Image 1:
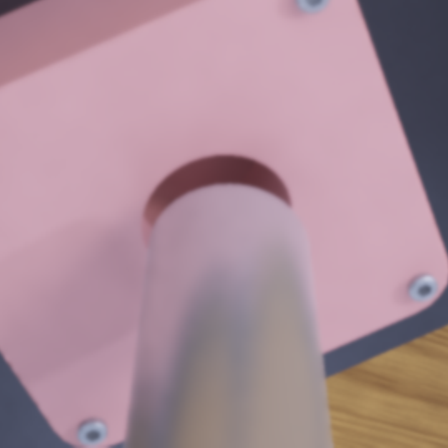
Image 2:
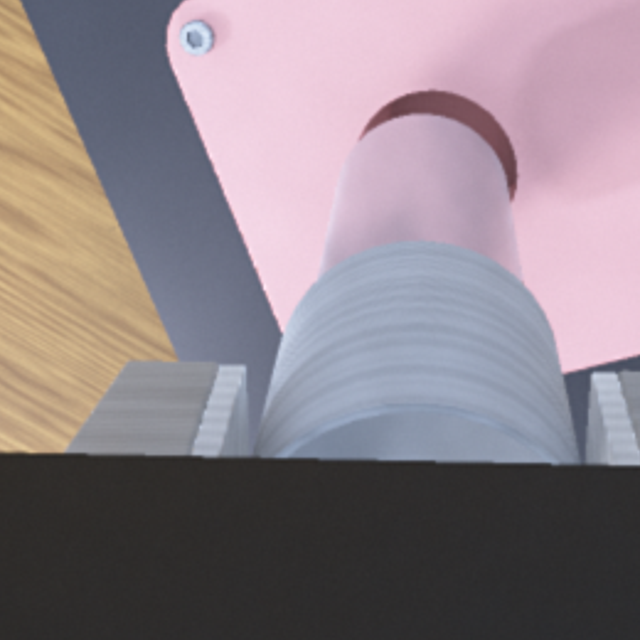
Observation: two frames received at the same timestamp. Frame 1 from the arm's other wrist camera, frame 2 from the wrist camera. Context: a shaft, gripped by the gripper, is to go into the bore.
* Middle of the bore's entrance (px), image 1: (217, 220)
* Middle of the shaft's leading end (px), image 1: (228, 252)
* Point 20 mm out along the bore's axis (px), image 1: (244, 307)
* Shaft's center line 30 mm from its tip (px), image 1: (228, 415)
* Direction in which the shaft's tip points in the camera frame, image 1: [0.00, -0.43, 0.90]
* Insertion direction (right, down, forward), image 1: [-0.19, -0.42, 0.89]
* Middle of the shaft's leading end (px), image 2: (422, 198)
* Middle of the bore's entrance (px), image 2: (435, 172)
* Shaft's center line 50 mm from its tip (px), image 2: (419, 354)
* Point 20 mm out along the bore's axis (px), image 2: (405, 217)
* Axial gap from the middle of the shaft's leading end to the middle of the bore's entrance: 9.1 mm
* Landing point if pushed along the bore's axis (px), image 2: (435, 178)
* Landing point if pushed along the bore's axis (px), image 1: (217, 215)
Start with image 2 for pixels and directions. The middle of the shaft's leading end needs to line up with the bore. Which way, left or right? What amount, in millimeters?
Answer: 0.0 mm
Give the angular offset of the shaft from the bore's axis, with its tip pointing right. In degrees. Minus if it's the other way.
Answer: -10.6
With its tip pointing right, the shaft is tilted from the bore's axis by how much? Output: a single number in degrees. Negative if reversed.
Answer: -10.6
